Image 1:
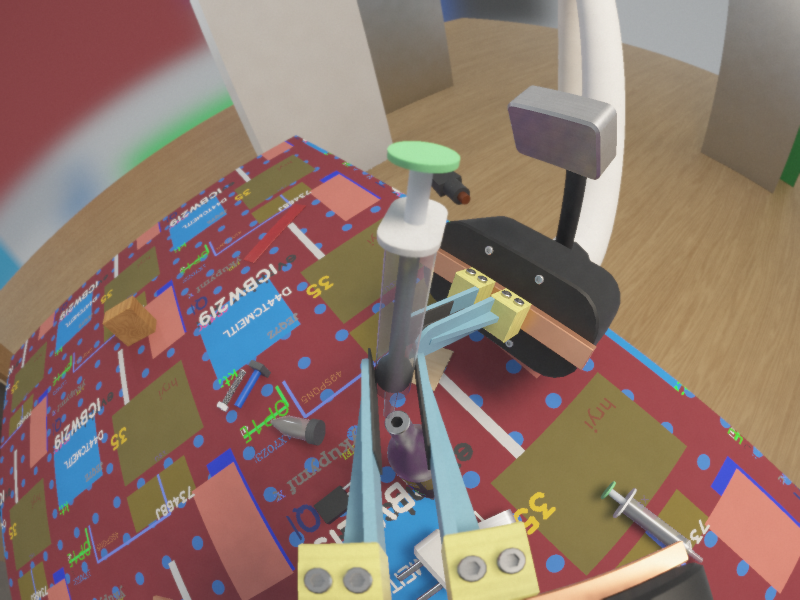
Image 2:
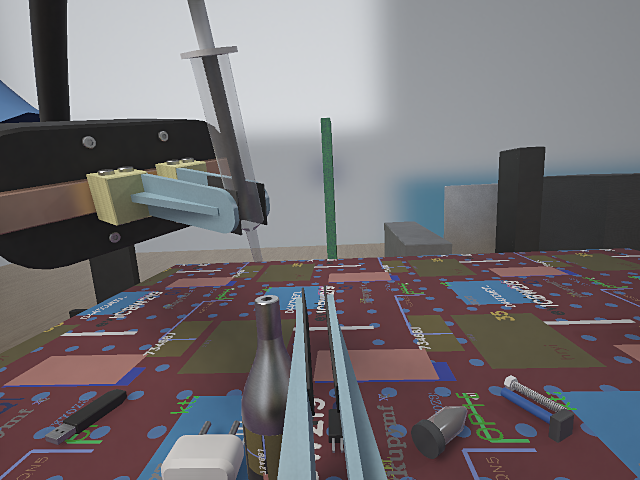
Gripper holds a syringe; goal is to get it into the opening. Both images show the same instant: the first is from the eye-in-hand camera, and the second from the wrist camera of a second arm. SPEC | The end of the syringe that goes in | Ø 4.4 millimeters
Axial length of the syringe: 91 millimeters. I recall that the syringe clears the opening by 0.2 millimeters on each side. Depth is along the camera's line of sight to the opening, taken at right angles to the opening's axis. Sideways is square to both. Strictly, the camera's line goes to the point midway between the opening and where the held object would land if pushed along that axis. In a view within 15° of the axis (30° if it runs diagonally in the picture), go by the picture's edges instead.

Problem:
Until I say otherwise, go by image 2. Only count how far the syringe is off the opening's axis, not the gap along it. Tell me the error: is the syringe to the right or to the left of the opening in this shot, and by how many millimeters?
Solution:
To the left, 2.0 millimeters
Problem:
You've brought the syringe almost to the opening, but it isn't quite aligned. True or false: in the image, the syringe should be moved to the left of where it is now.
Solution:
False
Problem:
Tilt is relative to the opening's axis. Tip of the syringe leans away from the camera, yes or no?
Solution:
Yes
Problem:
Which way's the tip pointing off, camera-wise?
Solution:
Away from the camera.
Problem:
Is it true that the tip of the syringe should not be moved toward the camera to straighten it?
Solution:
No
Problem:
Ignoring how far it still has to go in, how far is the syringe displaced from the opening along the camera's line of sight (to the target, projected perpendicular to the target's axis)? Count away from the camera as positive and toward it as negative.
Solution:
+2.1 mm
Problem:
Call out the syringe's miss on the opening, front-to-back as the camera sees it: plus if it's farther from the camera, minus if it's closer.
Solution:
+2.1 mm
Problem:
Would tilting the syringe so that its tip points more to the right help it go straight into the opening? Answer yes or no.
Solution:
no
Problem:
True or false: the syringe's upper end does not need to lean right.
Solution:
false
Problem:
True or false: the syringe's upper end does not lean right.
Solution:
true
